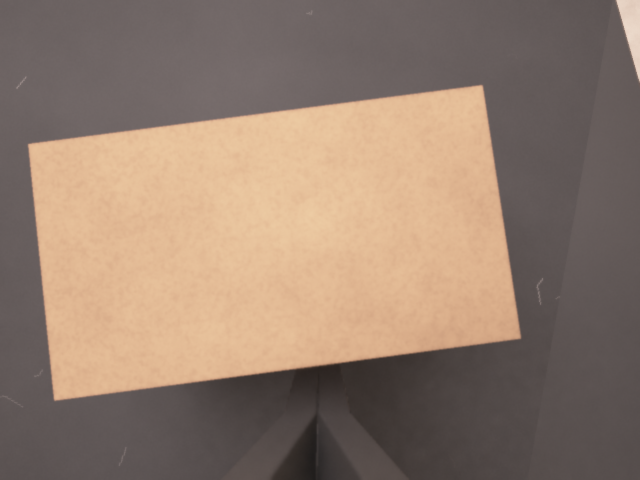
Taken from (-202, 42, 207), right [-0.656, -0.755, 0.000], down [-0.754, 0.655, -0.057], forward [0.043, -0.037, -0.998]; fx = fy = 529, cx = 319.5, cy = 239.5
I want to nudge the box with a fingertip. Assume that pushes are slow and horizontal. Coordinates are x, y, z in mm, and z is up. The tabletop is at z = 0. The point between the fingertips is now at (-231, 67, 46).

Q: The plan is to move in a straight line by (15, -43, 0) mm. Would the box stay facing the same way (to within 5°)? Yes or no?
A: No

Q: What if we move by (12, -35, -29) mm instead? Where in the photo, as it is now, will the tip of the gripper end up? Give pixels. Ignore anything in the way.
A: (369, 288)

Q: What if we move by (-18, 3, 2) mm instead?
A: (348, 452)

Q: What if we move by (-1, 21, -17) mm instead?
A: (270, 430)

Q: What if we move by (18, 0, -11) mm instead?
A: (281, 346)
